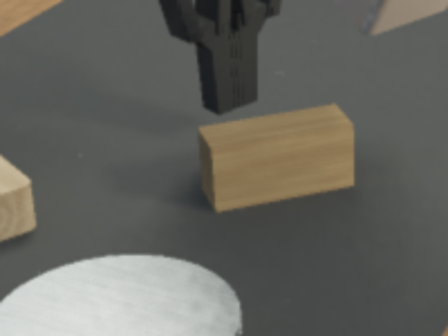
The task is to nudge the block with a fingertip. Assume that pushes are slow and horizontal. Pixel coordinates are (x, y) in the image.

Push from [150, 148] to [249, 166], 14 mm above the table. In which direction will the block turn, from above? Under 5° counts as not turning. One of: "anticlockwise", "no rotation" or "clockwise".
anticlockwise
